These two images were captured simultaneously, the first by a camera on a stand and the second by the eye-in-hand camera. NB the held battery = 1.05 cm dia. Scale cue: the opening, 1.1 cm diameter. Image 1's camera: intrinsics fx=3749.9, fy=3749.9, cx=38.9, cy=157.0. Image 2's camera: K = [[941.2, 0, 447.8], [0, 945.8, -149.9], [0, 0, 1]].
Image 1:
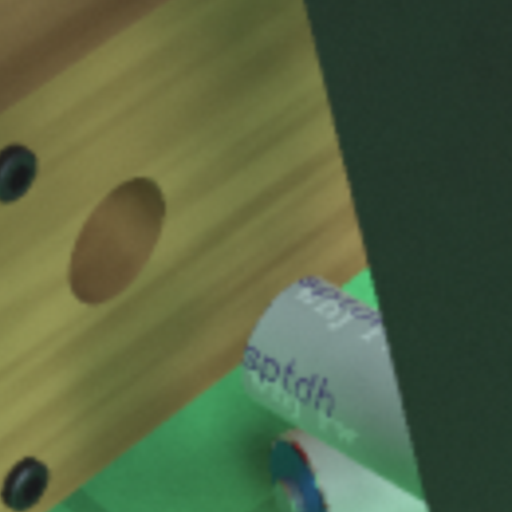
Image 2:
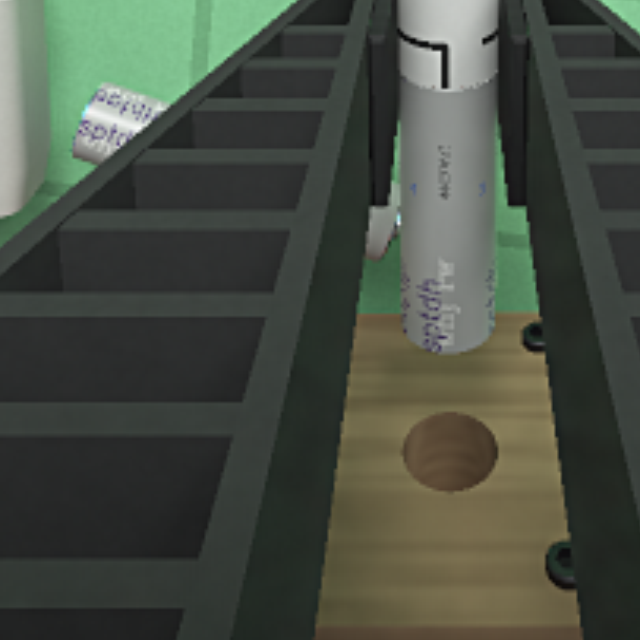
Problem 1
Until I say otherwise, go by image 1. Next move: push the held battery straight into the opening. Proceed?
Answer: Yes. It's lined up and straight, so push it straight in.
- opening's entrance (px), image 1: (117, 241)
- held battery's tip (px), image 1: (283, 336)
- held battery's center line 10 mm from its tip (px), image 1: (386, 397)
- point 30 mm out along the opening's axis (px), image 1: (418, 418)
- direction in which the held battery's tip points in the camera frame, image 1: [-0.72, -0.42, 0.55]
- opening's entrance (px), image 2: (450, 450)
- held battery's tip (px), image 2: (448, 322)
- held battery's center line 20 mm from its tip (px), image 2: (448, 158)
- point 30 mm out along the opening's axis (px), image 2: (450, 215)
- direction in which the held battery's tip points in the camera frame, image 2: [0.00, 0.98, 0.21]
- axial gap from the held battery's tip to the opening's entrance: 16.9 mm
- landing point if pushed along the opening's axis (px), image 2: (448, 450)
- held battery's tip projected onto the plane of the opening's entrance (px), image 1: (119, 239)
